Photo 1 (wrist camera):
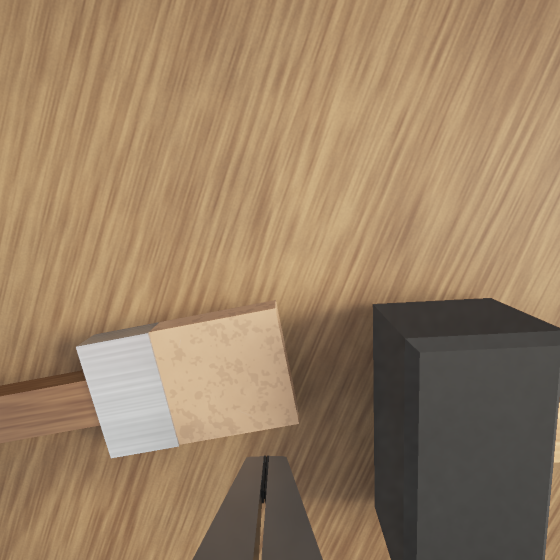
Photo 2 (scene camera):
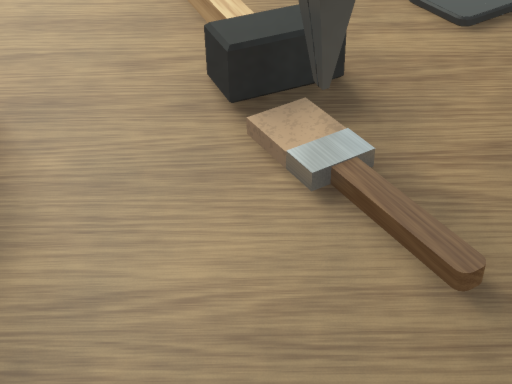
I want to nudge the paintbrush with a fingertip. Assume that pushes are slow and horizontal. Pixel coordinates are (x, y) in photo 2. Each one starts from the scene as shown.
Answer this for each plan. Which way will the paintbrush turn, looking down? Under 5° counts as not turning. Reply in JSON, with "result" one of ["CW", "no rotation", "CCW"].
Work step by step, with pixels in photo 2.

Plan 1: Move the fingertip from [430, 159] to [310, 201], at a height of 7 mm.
Center of mass: [343, 170]
Looking along the push, its line passes 16 mm left of the center of mass.
Pushing on the left turns it clockwise.
Answer: {"result": "CW"}

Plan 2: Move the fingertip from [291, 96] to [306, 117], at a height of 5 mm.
Center of mass: [343, 170]
Looking along the push, its line passes 1 mm left of the center of mass.
That leaves almost no lever to turn it.
Answer: {"result": "no rotation"}
